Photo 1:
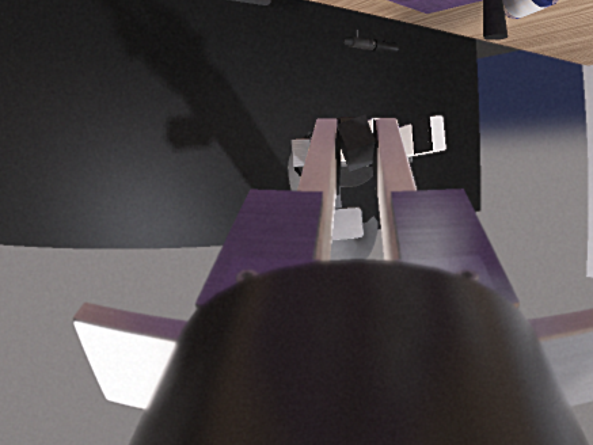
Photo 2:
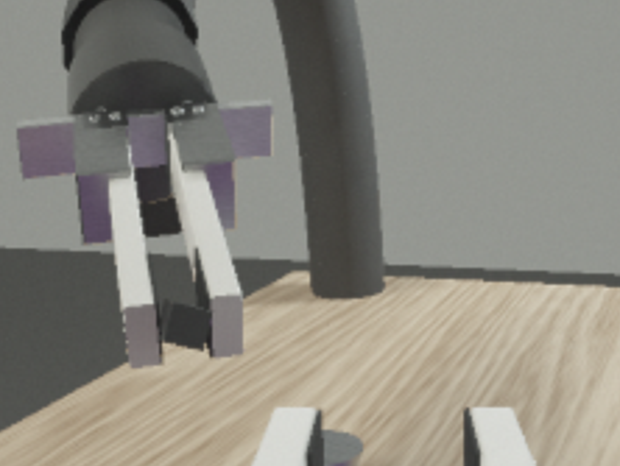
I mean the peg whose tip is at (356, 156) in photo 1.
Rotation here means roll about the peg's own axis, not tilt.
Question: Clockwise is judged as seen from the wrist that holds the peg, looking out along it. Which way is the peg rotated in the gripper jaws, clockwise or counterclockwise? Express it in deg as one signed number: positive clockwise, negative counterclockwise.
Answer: -20

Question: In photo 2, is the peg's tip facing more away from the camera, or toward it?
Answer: toward
